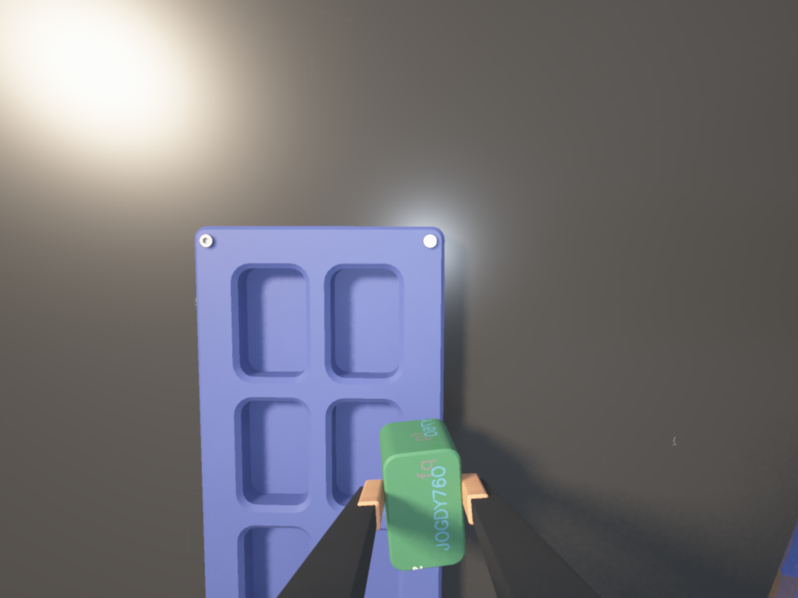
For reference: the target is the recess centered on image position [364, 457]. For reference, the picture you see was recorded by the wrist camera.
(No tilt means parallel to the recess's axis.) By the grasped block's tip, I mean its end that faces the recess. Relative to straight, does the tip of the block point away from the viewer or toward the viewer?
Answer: toward

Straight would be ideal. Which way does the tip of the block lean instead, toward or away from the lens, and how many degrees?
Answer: Toward the lens, 3°

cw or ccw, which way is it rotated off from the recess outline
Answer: ccw

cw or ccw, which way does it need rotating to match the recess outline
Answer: cw

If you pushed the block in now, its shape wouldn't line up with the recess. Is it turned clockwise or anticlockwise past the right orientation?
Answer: It's turned anticlockwise past it.

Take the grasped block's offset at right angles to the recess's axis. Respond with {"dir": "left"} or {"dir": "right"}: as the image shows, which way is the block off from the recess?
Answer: {"dir": "right"}

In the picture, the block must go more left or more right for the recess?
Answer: More left

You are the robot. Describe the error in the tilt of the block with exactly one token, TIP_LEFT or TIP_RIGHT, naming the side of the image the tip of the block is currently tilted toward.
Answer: TIP_LEFT

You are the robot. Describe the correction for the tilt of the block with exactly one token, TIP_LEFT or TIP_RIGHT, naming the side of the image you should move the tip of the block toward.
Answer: TIP_RIGHT

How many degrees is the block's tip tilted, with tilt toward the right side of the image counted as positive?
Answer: -8°
